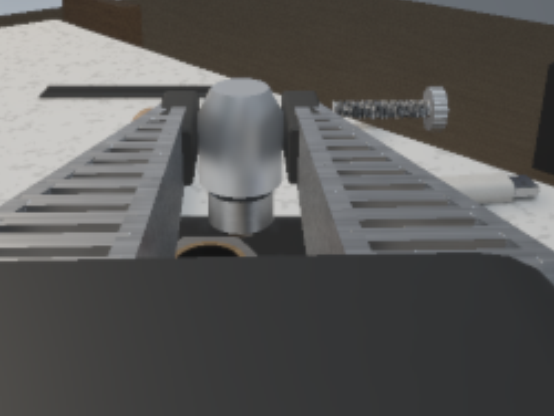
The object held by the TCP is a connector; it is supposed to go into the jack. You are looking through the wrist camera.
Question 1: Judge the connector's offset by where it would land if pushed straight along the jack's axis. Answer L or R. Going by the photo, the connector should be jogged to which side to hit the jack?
L
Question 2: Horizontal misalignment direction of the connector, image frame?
right
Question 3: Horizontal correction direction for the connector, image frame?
left
